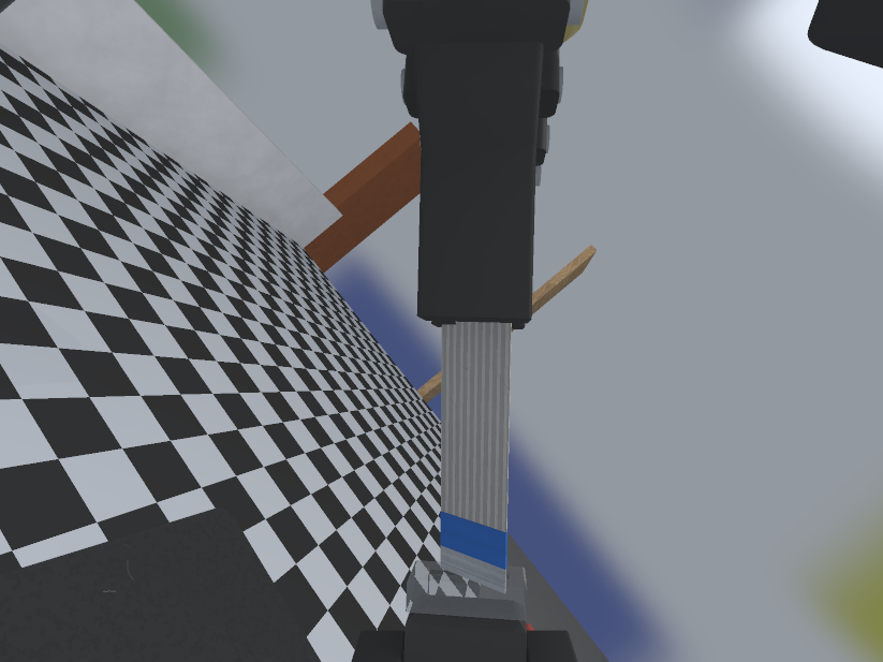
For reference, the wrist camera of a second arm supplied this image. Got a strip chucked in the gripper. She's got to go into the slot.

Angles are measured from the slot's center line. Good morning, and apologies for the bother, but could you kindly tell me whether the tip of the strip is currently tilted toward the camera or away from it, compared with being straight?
Away
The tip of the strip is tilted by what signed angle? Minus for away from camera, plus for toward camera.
-10°
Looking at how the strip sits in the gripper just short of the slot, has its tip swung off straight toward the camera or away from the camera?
Its tip has swung 10° away from the camera.
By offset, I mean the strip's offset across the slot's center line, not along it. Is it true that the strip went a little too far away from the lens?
No
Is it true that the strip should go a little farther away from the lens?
Yes
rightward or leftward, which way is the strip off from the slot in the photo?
rightward
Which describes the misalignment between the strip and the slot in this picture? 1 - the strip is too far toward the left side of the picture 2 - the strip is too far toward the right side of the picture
2
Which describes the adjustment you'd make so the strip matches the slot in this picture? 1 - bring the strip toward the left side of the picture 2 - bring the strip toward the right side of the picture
1
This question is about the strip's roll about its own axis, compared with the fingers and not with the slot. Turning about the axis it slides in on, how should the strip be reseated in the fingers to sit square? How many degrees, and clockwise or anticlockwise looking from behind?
27 degrees anticlockwise
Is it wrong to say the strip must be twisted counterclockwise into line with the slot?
No
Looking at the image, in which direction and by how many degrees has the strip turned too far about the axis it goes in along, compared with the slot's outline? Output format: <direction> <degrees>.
clockwise 27
